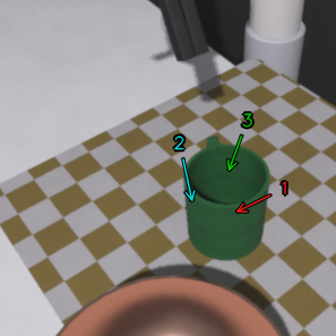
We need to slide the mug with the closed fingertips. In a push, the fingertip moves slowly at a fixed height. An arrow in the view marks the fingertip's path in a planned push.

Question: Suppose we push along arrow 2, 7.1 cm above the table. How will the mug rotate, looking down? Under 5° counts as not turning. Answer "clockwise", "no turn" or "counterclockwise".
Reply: counterclockwise
